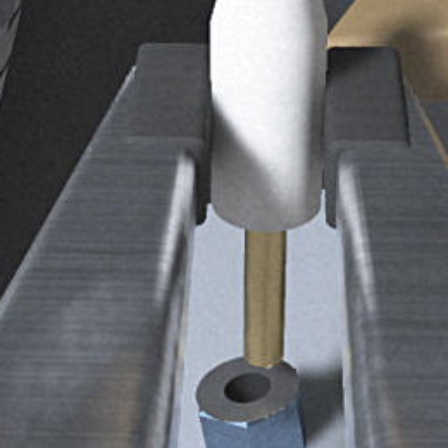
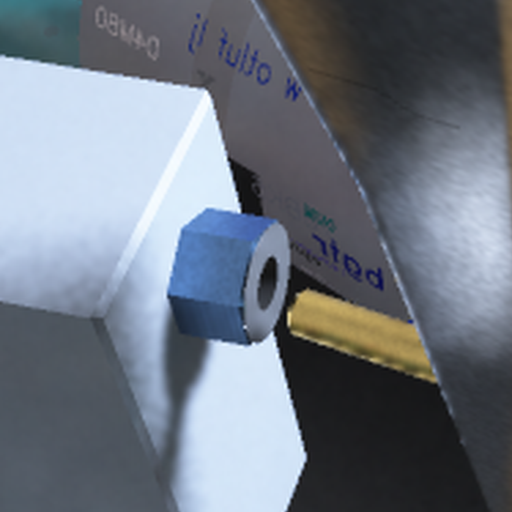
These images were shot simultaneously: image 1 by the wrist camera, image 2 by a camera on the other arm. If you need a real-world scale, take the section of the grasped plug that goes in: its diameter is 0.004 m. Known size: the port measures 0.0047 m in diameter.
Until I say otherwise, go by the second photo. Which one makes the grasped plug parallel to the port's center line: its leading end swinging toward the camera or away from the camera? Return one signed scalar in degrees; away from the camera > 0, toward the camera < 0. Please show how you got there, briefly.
Leading end at (295, 309)
10 mm back along its center line: (403, 346)
If it were straight, that would be at (410, 330)
The difference has a component of 2.7 px toward the camera
At about 2.91 px/mm, that's 2.7 / 2.91 = 0.9 mm
Its rear end leans asin(0.9 / 10) = 5° that way, so its leading end points away from the camera
=> -5
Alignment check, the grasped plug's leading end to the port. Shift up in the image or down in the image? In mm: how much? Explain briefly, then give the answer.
Leading end at (295, 309), port at (267, 283)
Gap along the axis ≈ 3.2 mm
Pushed straight in, it lands at (259, 303)
Its miss has a component of 20.7 px down in the image
Scale that way ≈ 11.87 px/mm
Offset = 20.7 / 11.87 = 1.7 mm
=> Up, 1.7 mm
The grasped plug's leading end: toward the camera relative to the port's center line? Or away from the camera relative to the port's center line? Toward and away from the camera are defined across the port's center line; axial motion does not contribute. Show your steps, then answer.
The second photo: leading end at (295, 309), port at (267, 283)
The first photo: leading end at (263, 359), port at (247, 388)
Let g be the gap along the axis, d the offset away from the second photo's camera, and s the offset downward in the second photo
s ≈ 1.7 mm
In the second photo it looks 2.7 mm out along the axis: 0.95 g + 0.32 d = 2.7
In the first photo it looks 2.1 mm across the axis (right is positive): -0.45 d + 0.89 s = 2.1
Solving: g = 3.3 mm, d = -1.3 mm
=> Toward
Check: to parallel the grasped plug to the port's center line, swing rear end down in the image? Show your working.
Leading end at (295, 309)
10 mm back along its center line: (403, 346)
If it were straight, that would be at (410, 330)
The difference has a component of 16.7 px down in the image
At about 12.13 px/mm, that's 16.7 / 12.13 = 1.4 mm
Its rear end leans asin(1.4 / 10) = 8° that way, so its leading end points up in the image
=> No
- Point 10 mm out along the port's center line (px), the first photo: (231, 305)
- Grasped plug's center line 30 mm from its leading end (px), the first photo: (268, 88)
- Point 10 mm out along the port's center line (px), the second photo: (380, 304)
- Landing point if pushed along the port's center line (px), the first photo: (268, 385)
